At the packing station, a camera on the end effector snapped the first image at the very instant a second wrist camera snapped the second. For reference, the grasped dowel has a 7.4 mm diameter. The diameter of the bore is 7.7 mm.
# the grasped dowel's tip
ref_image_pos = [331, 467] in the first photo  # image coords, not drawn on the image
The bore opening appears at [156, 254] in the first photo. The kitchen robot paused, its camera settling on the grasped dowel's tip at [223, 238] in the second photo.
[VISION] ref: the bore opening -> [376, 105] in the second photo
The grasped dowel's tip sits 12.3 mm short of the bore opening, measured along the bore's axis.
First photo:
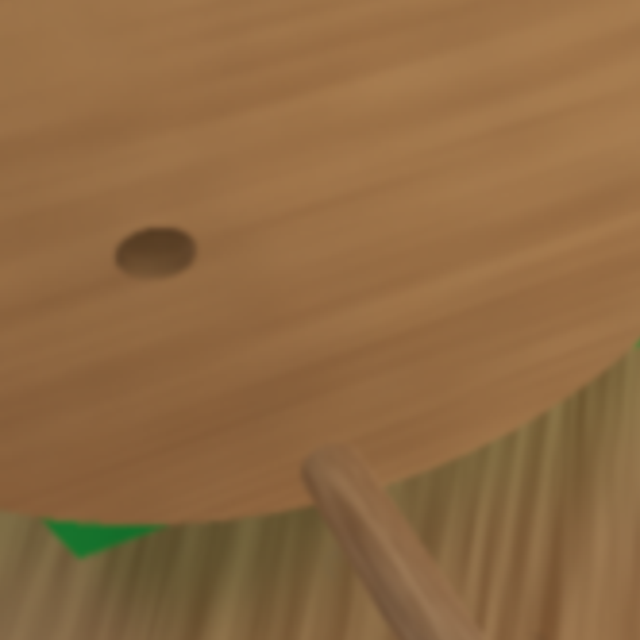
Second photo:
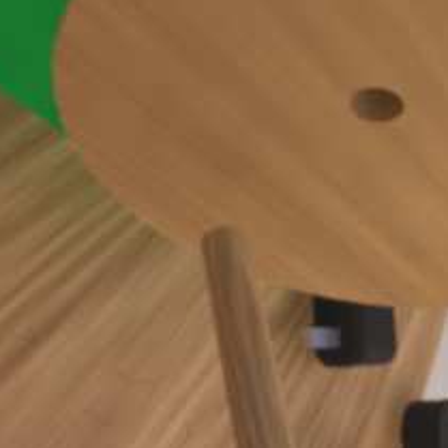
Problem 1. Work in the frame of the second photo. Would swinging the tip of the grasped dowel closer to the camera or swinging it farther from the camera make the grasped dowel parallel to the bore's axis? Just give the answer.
closer
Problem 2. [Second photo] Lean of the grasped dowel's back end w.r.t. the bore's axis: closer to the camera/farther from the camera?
closer
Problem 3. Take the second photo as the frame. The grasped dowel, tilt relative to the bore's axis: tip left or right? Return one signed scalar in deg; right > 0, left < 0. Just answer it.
-20
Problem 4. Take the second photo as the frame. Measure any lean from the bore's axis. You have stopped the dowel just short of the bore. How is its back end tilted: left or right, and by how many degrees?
Right, 20°
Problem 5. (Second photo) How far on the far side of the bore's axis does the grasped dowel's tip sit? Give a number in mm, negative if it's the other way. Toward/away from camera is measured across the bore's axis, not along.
24.0
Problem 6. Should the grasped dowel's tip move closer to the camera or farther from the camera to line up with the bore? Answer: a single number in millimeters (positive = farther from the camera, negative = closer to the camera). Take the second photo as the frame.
-24.0
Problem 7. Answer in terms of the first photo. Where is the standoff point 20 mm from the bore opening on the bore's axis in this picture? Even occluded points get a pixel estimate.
[215, 401]
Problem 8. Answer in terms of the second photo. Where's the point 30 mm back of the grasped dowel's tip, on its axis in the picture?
[260, 420]
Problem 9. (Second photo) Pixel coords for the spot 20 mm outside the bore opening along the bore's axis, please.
[363, 231]
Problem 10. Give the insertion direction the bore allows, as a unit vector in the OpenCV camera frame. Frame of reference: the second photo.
[0.09, -0.86, 0.50]
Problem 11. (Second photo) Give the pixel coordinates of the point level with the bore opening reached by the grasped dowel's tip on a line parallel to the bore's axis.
[237, 173]
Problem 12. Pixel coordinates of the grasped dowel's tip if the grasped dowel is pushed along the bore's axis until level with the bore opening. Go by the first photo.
[297, 391]
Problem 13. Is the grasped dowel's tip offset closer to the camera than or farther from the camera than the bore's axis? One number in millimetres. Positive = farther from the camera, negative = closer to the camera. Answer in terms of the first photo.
29.6
